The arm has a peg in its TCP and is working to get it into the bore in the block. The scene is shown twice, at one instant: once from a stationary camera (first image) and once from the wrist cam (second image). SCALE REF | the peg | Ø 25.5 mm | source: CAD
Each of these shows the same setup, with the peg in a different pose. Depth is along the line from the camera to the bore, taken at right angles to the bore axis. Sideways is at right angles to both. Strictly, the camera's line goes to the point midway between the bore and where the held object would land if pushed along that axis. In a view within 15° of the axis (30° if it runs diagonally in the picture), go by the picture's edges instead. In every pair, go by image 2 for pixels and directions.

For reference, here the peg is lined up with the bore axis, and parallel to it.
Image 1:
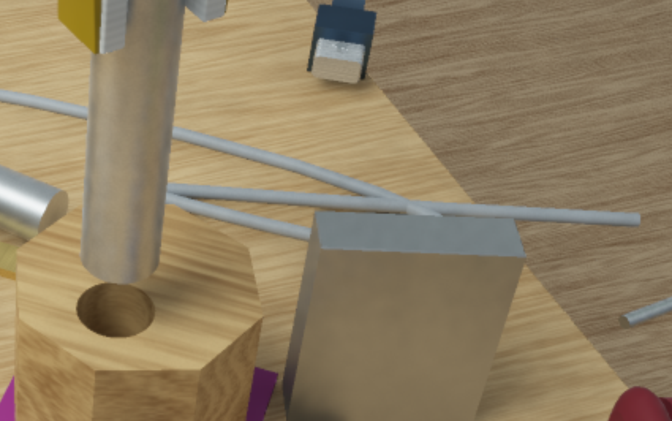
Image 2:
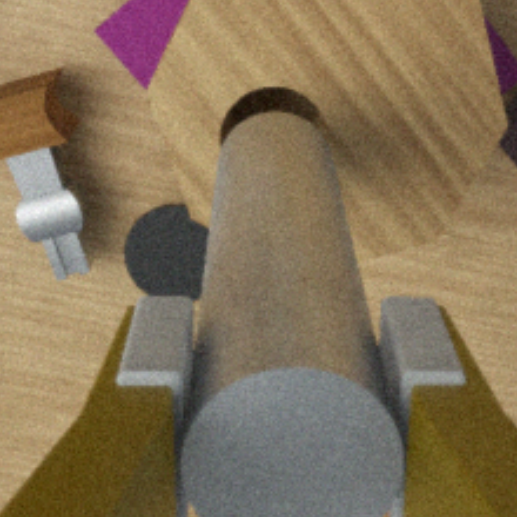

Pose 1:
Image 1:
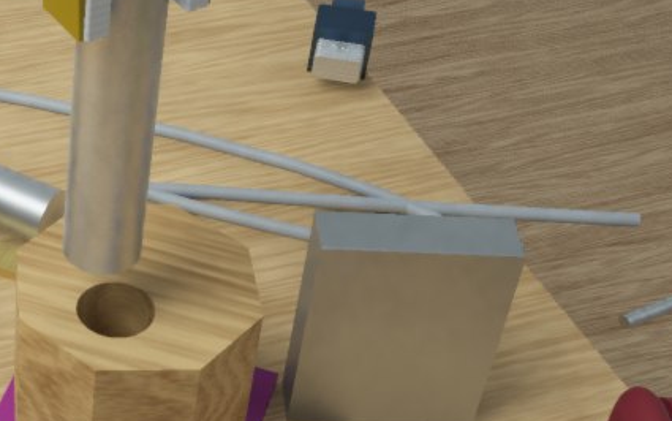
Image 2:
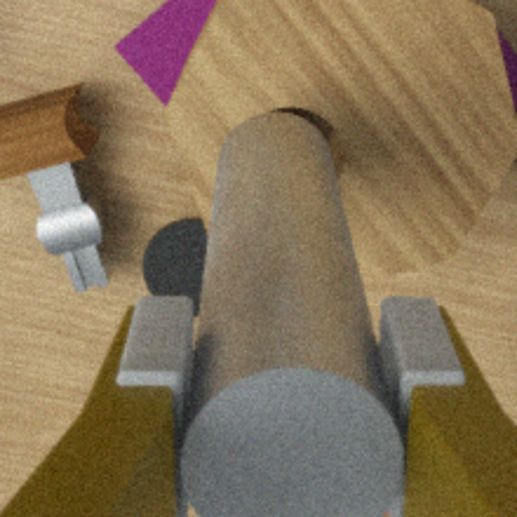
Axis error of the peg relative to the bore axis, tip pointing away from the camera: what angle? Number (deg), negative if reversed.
0.0
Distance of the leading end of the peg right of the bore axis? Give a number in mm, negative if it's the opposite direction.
-3.5
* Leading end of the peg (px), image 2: (275, 168)
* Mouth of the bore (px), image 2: (290, 159)

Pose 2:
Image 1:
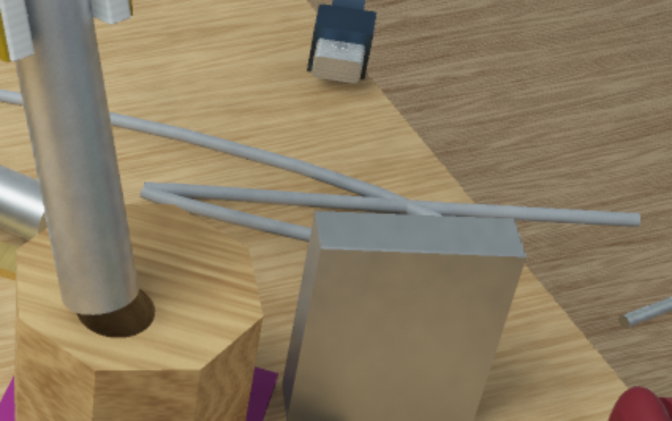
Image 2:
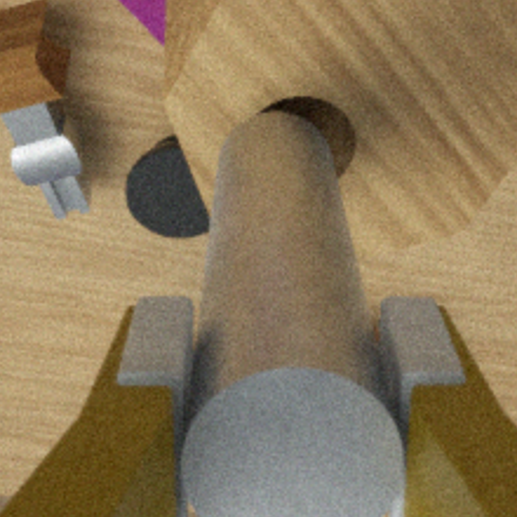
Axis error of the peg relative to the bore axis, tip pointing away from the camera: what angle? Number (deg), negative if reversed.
17.1
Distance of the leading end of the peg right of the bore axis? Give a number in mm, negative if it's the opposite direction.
-5.9
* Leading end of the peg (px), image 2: (275, 168)
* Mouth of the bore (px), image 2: (299, 147)

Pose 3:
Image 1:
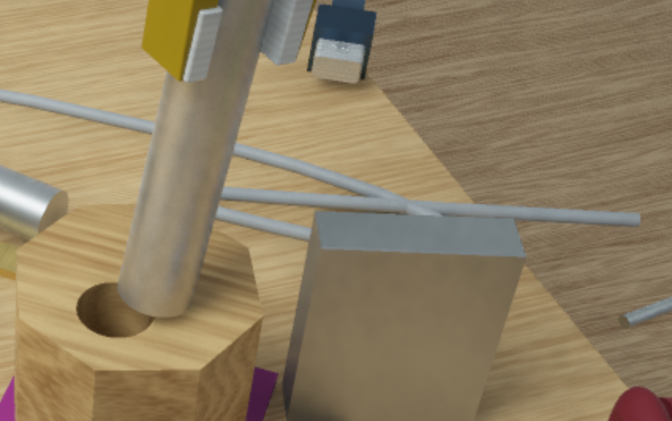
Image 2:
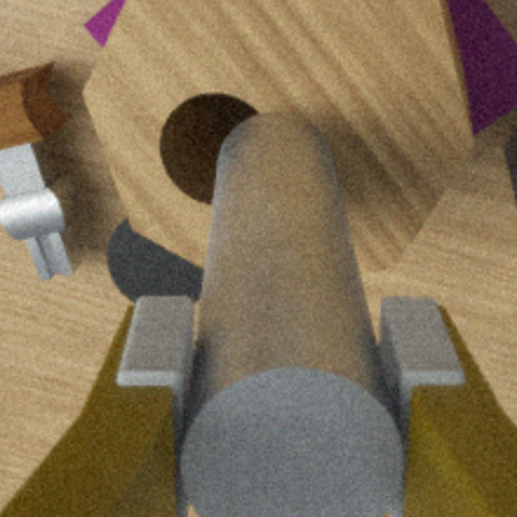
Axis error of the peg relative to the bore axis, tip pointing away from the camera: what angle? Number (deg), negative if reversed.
4.9
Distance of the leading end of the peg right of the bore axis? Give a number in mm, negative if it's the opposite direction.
13.2
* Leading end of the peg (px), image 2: (275, 168)
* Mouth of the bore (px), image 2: (216, 150)

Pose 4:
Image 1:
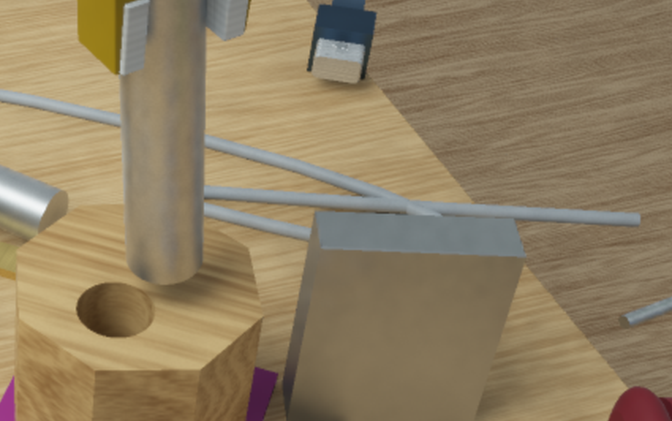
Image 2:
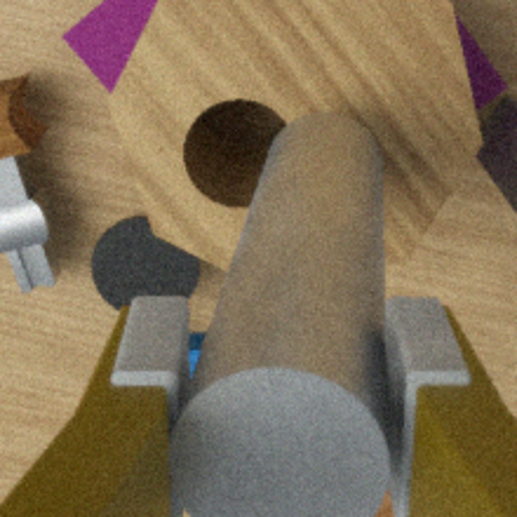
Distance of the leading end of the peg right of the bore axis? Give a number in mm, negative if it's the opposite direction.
19.0
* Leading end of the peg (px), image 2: (324, 168)
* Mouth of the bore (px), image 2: (239, 154)

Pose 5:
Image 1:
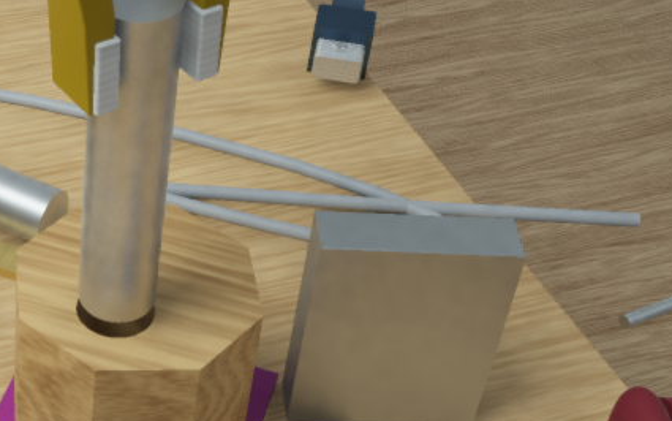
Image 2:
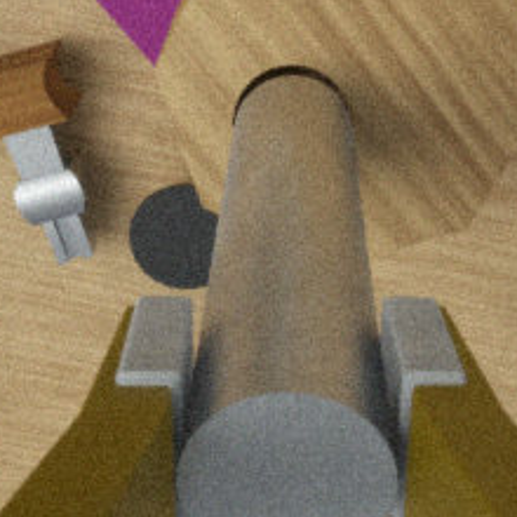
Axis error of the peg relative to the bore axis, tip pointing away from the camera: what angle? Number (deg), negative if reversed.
-2.5
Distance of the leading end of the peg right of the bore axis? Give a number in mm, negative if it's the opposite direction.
0.1
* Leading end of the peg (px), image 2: (293, 132)
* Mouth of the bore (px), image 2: (291, 122)
